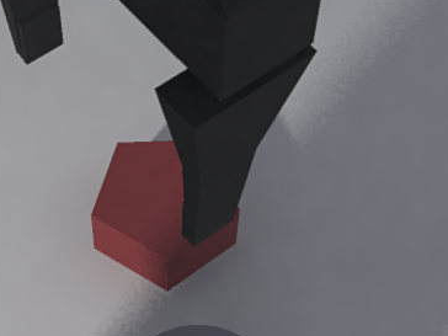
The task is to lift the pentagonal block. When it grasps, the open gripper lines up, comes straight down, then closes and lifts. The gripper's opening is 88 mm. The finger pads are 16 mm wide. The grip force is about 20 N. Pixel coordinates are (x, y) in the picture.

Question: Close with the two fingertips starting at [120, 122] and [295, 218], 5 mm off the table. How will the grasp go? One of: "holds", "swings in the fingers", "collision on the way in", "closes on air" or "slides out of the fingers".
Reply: slides out of the fingers
